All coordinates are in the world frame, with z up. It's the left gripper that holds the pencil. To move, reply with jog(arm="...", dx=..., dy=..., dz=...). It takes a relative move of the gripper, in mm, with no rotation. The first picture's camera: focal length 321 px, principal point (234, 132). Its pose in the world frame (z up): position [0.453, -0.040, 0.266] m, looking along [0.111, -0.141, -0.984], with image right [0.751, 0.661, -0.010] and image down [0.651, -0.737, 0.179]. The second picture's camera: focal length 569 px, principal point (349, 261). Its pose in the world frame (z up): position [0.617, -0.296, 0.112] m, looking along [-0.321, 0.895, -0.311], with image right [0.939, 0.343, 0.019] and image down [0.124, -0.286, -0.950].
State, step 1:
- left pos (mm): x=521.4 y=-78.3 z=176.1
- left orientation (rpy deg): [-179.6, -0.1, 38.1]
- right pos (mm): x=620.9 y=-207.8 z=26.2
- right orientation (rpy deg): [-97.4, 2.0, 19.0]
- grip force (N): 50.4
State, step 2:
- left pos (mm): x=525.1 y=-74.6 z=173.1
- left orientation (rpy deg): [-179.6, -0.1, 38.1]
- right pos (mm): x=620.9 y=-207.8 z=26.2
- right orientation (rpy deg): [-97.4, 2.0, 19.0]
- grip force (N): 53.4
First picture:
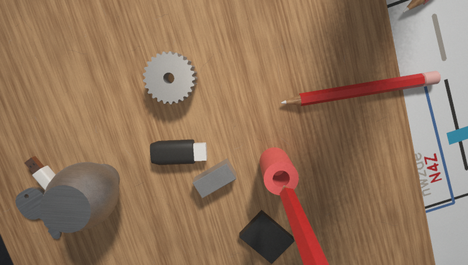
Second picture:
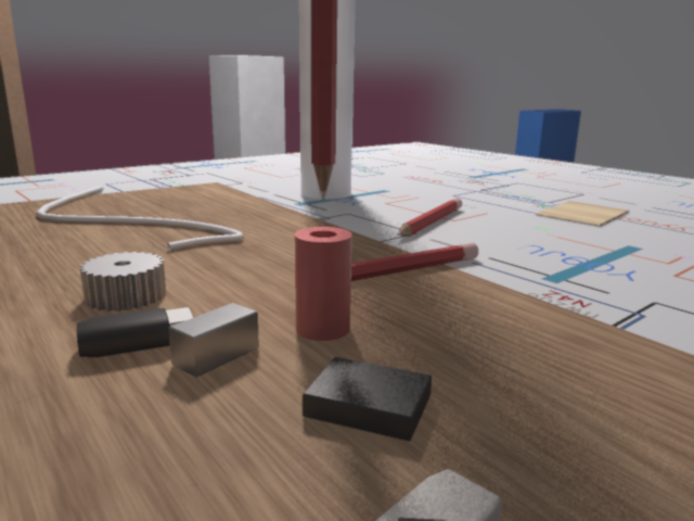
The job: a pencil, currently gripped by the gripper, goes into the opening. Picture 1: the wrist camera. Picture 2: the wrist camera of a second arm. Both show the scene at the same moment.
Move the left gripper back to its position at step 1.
jog(arm="left", dx=-3.7, dy=-3.7, dz=3.0)
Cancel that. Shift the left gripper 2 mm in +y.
jog(arm="left", dx=0.0, dy=2.0, dz=0.0)
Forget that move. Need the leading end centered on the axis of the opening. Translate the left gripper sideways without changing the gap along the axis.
jog(arm="left", dx=0.0, dy=0.2, dz=0.0)
